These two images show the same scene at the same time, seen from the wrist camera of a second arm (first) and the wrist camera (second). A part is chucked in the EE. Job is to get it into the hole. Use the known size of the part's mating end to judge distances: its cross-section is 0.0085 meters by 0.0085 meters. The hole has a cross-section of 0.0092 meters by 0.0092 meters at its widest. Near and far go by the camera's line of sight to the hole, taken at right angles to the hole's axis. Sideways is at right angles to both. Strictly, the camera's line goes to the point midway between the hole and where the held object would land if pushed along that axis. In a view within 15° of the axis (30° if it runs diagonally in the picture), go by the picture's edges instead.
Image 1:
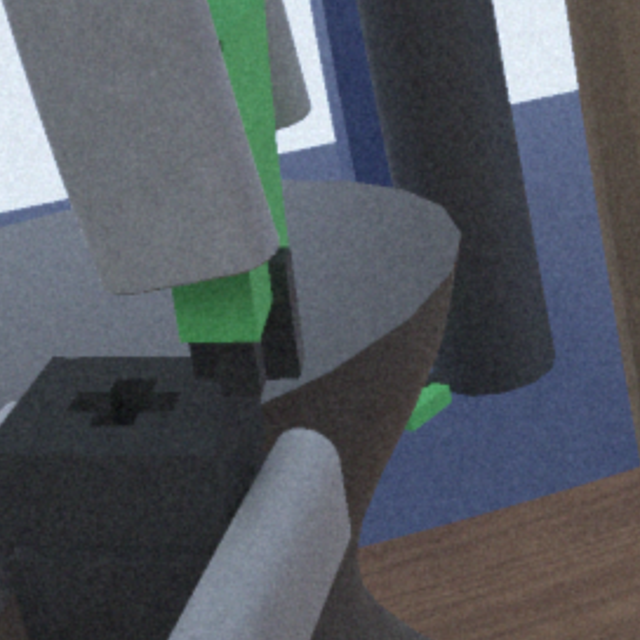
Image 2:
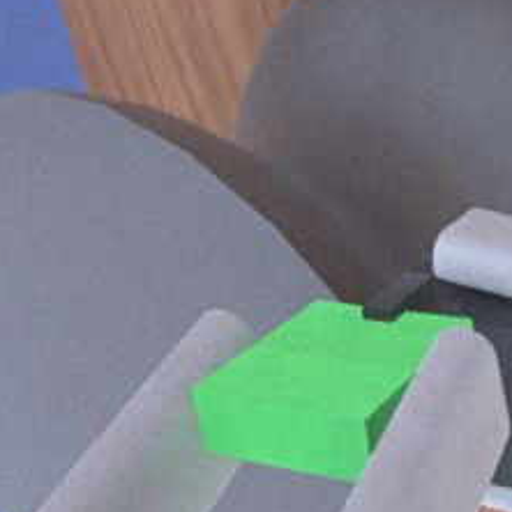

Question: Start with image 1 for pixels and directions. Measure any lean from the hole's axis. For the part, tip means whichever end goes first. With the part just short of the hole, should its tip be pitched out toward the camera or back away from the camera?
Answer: Out toward the camera
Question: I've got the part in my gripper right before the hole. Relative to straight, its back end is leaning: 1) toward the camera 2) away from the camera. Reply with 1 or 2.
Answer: 1
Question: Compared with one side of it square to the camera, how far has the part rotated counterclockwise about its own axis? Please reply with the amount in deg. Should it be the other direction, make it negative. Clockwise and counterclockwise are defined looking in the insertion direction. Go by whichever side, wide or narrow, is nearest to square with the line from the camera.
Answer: -13.2
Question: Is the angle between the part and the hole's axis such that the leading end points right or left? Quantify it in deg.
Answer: right, 1.5 degrees
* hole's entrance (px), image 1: (124, 401)
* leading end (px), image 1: (250, 371)
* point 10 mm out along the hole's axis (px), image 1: (104, 285)
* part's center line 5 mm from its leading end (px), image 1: (241, 314)
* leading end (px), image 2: (425, 312)
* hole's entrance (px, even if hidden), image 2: (446, 400)
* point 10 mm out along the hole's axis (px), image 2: (398, 441)
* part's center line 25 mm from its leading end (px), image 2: (299, 419)
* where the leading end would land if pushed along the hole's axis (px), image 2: (439, 302)
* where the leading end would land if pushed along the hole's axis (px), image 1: (255, 403)
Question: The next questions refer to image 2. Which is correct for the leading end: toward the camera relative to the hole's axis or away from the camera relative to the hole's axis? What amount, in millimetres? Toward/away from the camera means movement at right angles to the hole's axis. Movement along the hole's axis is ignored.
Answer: toward, 8 mm
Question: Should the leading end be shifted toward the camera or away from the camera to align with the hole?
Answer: away
